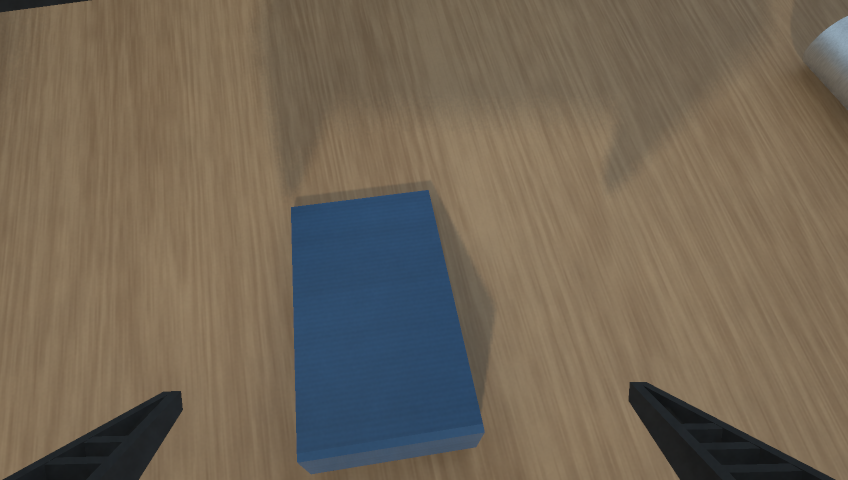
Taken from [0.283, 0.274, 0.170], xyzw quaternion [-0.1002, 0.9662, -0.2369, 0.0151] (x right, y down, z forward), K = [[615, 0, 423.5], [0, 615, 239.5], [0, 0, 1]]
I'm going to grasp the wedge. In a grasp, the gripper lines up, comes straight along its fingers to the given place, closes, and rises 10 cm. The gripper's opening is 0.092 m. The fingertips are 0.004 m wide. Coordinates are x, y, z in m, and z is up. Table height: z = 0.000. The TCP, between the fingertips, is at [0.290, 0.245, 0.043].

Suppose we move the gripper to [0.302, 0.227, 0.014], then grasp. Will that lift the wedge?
Yes.

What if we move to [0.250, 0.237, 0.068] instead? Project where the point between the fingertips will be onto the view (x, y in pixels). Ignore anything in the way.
[648, 361]

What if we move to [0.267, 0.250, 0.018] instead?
[499, 461]

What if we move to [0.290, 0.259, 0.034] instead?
[392, 475]

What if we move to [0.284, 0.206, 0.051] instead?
[471, 221]
